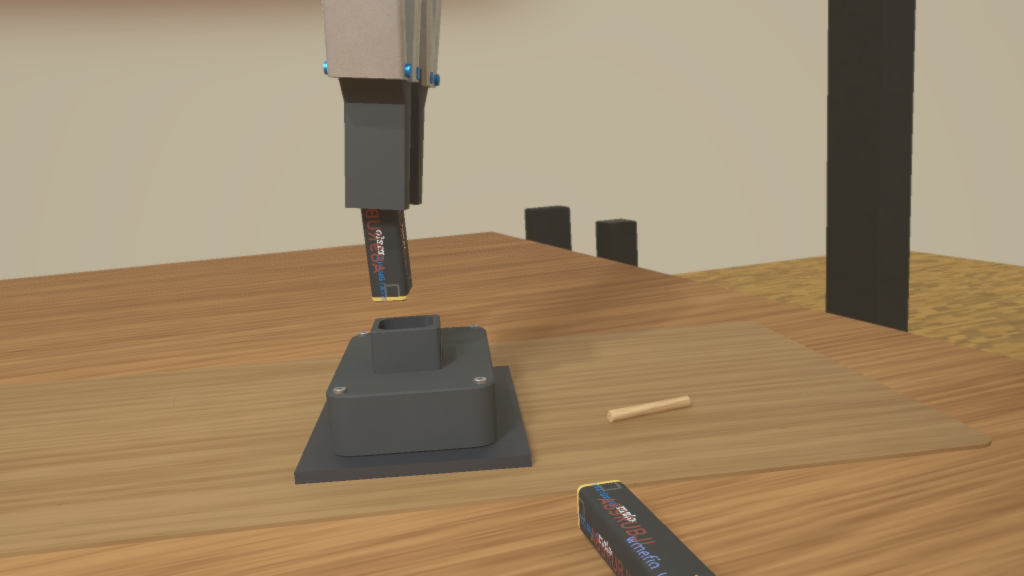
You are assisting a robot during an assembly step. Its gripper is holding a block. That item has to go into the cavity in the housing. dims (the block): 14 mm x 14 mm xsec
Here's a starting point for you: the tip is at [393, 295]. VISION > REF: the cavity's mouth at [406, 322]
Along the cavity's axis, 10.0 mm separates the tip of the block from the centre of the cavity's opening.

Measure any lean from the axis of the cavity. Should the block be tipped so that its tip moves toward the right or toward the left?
Its tip should move toward the left.

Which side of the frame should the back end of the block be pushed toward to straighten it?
Right

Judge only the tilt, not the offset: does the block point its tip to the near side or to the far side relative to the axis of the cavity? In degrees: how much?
Far side, 9°

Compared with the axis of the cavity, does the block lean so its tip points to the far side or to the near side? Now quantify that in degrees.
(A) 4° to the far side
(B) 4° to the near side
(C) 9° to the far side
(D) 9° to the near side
C

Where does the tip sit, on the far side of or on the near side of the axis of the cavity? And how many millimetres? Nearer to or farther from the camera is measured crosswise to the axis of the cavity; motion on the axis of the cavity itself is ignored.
Far side, 5 mm

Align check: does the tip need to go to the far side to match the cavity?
No

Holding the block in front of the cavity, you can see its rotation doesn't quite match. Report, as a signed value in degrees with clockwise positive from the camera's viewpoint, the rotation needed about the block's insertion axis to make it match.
-9 degrees
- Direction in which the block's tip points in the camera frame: [0.08, 0.94, 0.33]
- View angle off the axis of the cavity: 78°
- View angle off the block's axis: 72°
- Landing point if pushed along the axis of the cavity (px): [395, 321]
